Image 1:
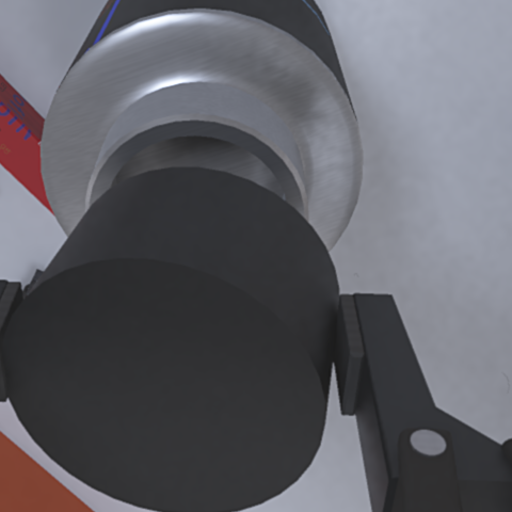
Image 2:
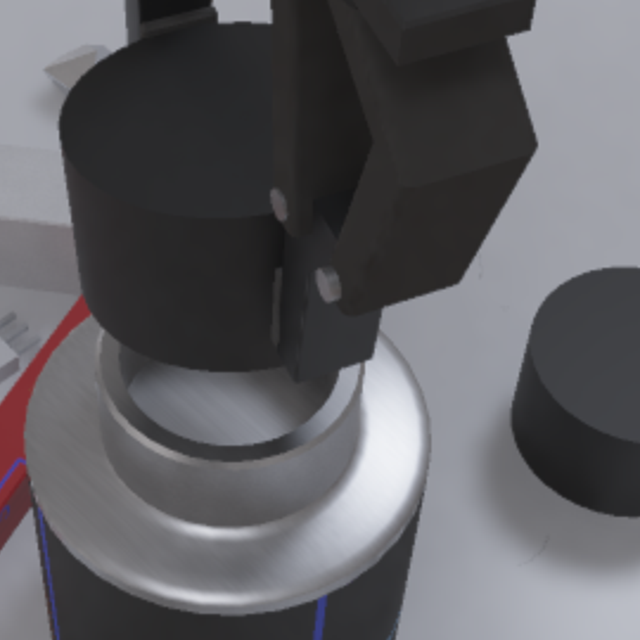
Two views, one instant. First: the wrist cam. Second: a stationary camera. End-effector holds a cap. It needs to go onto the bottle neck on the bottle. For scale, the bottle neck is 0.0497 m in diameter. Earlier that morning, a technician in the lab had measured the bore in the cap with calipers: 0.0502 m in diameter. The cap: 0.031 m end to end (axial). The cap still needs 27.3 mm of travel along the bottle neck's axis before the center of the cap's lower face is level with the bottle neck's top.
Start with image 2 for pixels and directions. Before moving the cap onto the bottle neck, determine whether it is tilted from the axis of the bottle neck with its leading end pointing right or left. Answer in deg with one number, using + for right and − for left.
+4
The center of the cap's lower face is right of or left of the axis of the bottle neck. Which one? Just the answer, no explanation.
Right
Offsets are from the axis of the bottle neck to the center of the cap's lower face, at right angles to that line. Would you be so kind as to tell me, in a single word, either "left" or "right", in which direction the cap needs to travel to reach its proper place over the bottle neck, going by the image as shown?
left
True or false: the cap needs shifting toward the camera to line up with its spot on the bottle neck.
False
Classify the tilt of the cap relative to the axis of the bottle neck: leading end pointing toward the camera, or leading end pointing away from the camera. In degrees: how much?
Toward, 9°
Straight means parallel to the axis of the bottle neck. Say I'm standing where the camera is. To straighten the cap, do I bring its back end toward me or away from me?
Toward
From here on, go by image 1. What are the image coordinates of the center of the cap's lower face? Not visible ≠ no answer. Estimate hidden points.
(200, 292)
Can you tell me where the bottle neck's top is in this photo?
(196, 221)
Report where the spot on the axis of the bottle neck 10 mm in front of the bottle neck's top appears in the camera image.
(194, 244)
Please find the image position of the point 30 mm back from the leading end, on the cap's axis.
(160, 395)
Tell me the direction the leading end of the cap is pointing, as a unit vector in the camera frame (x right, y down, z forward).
[0.20, -0.52, 0.83]
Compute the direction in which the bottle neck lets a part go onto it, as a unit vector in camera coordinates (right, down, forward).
[0.03, -0.54, 0.84]
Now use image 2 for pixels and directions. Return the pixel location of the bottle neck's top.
(230, 353)
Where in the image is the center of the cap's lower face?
(236, 264)
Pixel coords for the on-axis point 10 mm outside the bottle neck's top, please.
(230, 319)
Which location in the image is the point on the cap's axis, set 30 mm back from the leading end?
(228, 118)
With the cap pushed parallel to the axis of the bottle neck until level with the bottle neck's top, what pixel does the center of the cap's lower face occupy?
(234, 363)
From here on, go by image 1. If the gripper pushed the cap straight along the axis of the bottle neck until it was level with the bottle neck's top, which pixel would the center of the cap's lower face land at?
(206, 222)
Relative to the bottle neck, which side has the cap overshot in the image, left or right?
Right
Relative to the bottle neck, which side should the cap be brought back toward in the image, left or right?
Left
